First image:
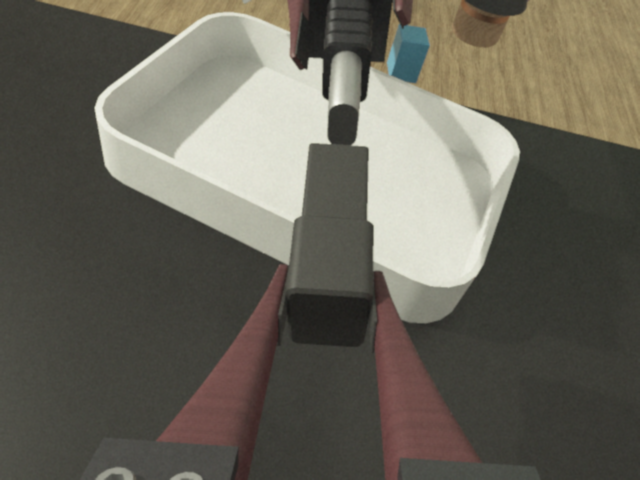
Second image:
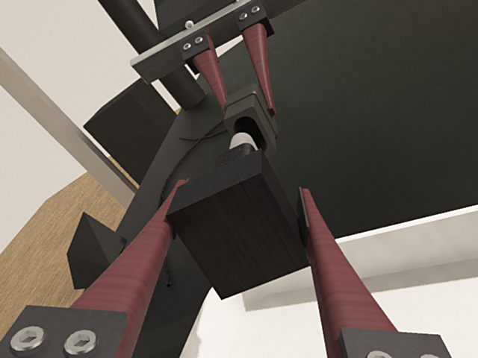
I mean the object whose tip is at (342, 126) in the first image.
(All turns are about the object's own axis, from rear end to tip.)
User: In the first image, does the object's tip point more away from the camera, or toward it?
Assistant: toward

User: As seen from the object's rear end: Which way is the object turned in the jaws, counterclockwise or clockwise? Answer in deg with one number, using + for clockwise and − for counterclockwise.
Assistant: -31

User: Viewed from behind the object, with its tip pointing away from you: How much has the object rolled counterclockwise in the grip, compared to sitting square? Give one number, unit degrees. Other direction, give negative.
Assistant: 31

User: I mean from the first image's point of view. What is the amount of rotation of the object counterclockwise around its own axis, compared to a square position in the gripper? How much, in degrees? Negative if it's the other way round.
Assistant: -31

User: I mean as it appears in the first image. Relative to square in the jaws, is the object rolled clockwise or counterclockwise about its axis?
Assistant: clockwise
